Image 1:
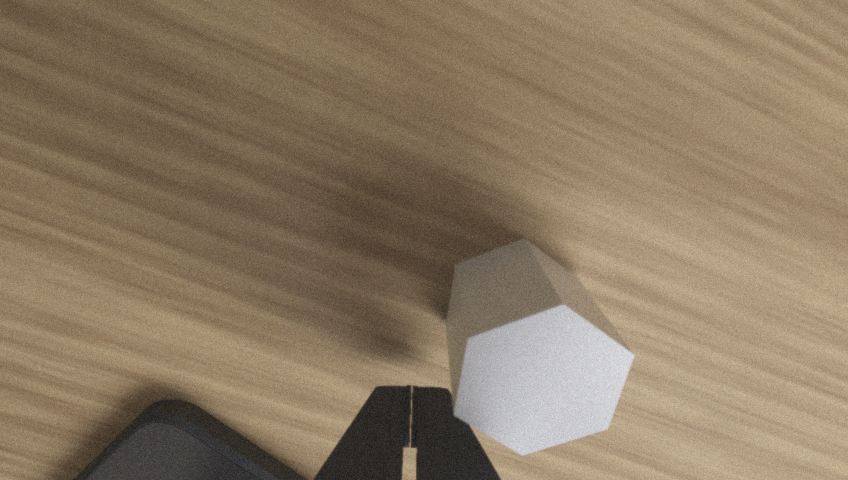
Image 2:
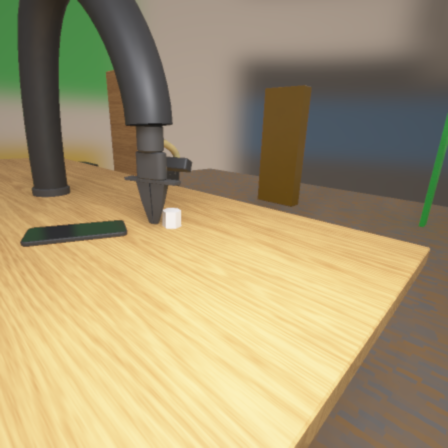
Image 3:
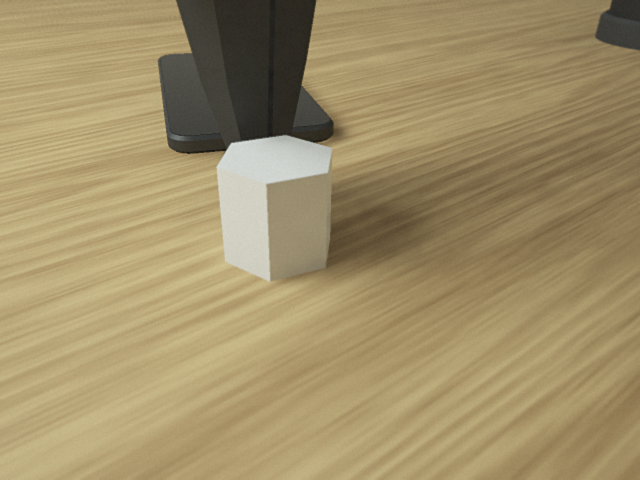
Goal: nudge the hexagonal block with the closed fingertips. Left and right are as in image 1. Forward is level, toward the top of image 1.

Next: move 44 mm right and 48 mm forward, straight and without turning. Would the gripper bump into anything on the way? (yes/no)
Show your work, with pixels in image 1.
Path of the gripper's tip: [411, 392] to [611, 217]
Height above the table: 7 mm to 7 mm
After 6 mm, a finger hits the hexagonal block at [509, 445].
Answer: yes

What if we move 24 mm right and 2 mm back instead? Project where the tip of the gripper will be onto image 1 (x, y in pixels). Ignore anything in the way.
[504, 396]

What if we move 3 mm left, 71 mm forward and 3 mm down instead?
[394, 106]
